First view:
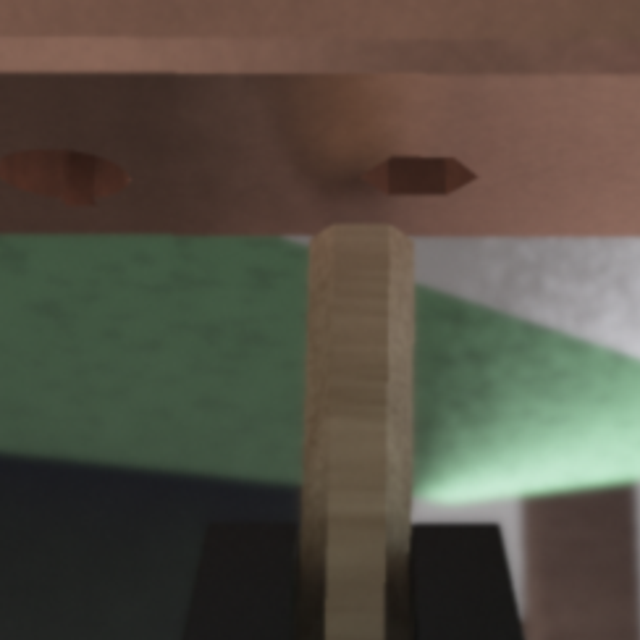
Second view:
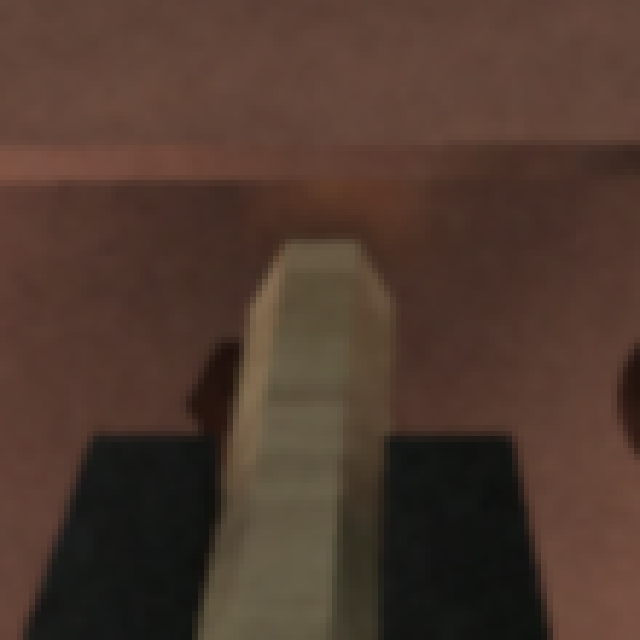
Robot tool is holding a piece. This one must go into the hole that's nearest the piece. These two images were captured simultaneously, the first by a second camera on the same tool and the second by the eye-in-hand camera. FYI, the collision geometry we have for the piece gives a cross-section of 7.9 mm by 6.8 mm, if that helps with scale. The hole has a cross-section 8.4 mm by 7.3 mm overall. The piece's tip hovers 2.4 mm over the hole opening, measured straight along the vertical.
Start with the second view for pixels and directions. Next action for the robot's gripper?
Shift the piece 2.8 mm left and 7.2 mm away from the camera. Then slide it straight in.
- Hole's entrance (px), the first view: [419, 177]
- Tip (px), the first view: [362, 239]
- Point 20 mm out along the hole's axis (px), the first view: [421, 459]
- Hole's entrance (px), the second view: [257, 403]
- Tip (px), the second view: [323, 303]
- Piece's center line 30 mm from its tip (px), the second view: [294, 583]
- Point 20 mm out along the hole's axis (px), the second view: [224, 587]
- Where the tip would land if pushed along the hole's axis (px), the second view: [325, 286]
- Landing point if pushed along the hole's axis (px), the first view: [362, 209]
